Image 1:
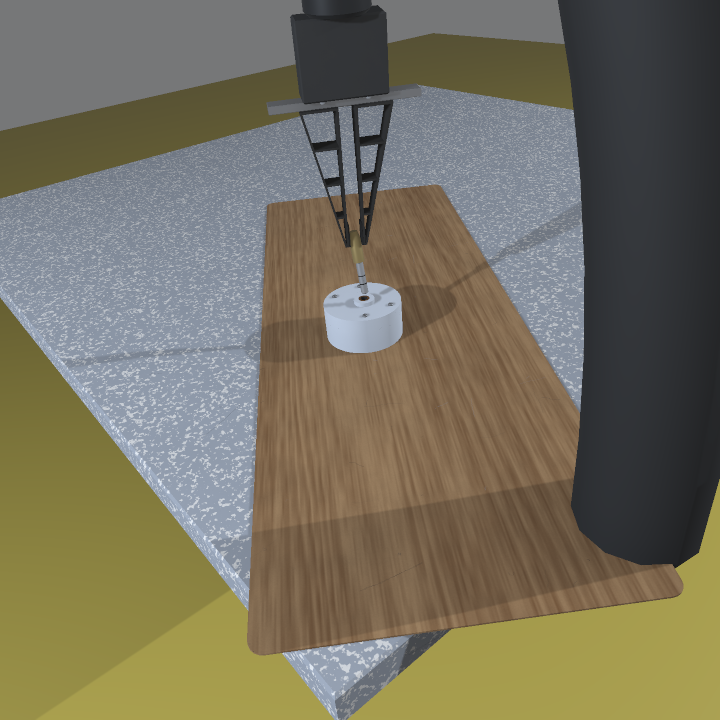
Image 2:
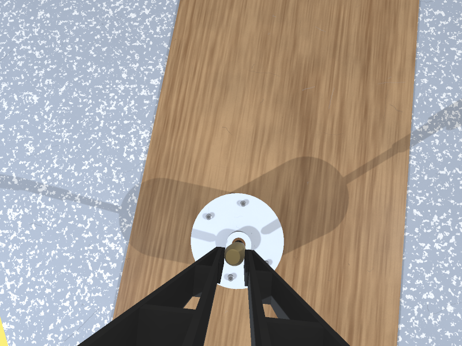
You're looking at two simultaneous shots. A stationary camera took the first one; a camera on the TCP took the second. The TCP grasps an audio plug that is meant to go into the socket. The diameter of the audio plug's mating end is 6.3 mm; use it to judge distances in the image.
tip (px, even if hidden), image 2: [240, 246]
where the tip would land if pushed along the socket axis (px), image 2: [240, 245]
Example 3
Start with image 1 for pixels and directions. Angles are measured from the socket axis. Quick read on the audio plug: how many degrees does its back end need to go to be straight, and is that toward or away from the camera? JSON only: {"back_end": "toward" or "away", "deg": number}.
{"back_end": "toward", "deg": 7.0}
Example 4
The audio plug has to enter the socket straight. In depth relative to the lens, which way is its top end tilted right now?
Away from the lens
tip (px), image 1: [365, 293]
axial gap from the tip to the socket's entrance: 5.2 mm
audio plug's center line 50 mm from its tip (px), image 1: [354, 239]
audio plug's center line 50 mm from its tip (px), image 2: [234, 254]
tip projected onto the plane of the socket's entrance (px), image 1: [365, 298]
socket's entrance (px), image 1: [363, 298]
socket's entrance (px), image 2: [238, 244]
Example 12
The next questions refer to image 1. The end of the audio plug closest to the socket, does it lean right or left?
It leans right.
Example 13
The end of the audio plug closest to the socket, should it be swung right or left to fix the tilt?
It should be swung left.
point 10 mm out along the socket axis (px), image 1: [363, 288]
